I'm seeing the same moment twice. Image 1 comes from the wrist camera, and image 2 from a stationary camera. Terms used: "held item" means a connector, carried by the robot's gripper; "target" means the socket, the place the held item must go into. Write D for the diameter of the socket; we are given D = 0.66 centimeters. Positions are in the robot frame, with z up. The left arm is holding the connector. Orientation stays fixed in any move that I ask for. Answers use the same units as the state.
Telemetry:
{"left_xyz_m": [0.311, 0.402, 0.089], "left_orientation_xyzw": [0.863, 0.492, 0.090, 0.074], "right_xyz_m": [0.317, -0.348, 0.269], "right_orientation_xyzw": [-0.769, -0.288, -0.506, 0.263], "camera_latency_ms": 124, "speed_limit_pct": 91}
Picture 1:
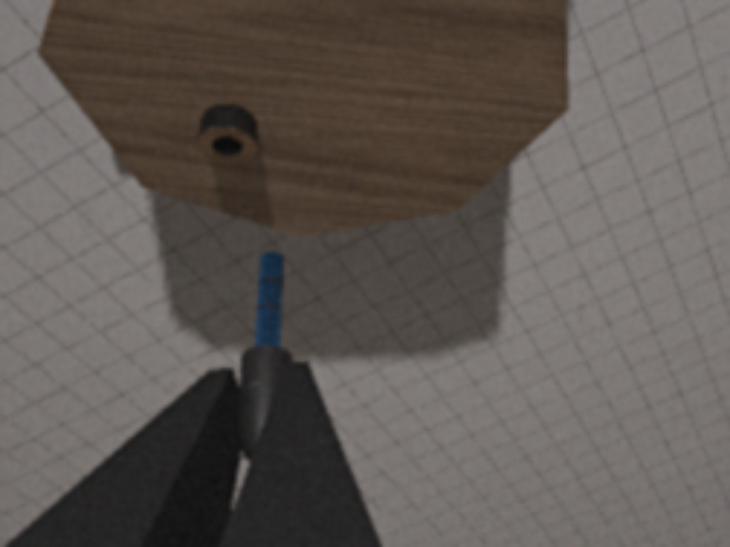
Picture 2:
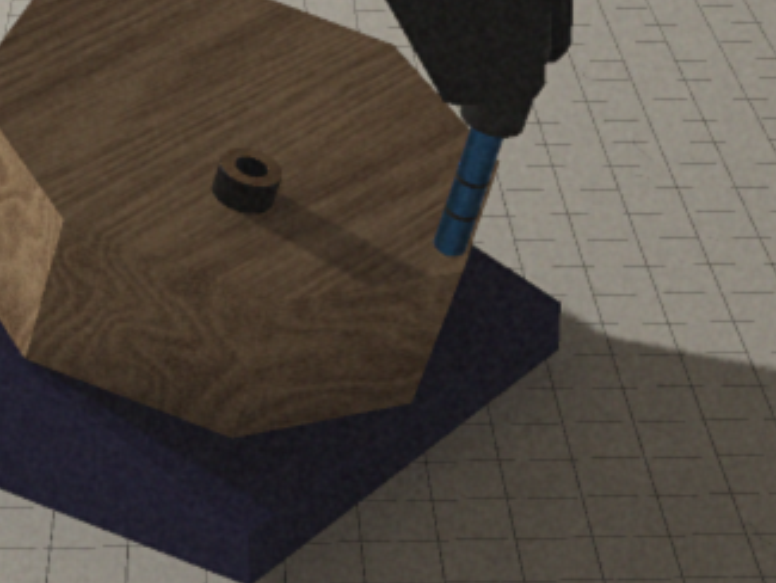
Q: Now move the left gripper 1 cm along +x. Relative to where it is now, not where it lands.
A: [0.010, 0.000, 0.000]
